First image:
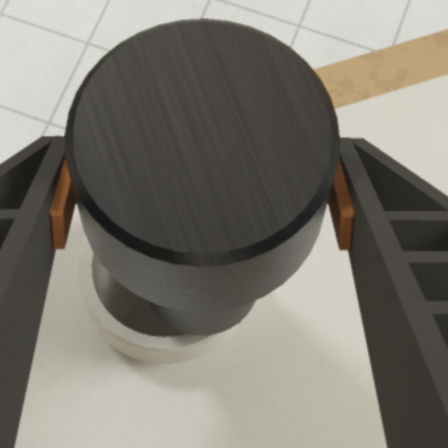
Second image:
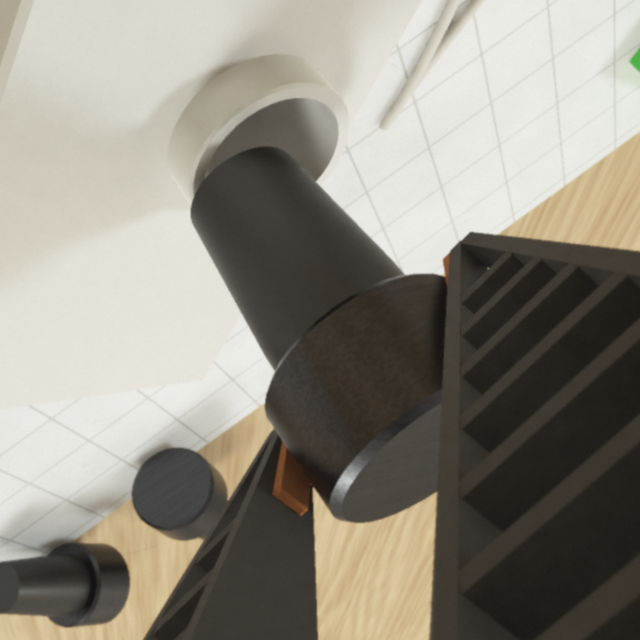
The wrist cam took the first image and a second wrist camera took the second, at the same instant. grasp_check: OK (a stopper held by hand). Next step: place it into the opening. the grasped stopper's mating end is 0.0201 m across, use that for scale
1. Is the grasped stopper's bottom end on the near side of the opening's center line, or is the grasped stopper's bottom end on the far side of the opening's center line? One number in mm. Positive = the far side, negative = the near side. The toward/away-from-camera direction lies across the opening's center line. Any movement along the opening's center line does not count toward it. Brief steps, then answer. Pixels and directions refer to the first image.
The first image: tip at x=201, y=279, opening at x=165, y=265
The second image: tip at x=244, y=194, opening at x=273, y=161
Let g be the gap along the axis, d the offset away from the first image's camera, and s the offset to the right in the first image
s ≈ 5.0 mm
In the first image it looks -2.4 mm out along the axis: 0.34 g + 0.94 d - 0.04 s = -2.4
In the second image it looks 1.0 mm out along the axis: 0.8 g + 0.56 d + 0.19 s = 1.0
Solving: g = 2.3 mm, d = -3.2 mm
Answer: -3.2
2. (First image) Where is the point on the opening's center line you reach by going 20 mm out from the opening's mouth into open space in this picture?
x=160, y=210
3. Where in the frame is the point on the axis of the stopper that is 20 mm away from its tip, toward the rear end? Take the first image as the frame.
x=202, y=225
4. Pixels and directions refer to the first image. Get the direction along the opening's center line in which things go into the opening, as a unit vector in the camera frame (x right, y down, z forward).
[-0.01, 0.39, 0.92]
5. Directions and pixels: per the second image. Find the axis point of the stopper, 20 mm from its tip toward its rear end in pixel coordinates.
x=322, y=300
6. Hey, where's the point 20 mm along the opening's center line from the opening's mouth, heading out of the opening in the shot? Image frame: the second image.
x=352, y=263
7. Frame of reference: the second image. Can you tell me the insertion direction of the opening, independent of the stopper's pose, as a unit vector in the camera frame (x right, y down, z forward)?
[-0.55, -0.74, 0.39]
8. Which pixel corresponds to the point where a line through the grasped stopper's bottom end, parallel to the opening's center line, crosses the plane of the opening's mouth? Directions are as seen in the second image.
x=236, y=183
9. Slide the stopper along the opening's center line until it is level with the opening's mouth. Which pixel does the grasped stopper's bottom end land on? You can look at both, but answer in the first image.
x=201, y=284
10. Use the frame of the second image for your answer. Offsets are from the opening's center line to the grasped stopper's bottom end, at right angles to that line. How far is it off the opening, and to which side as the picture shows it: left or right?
5.8 mm to the left
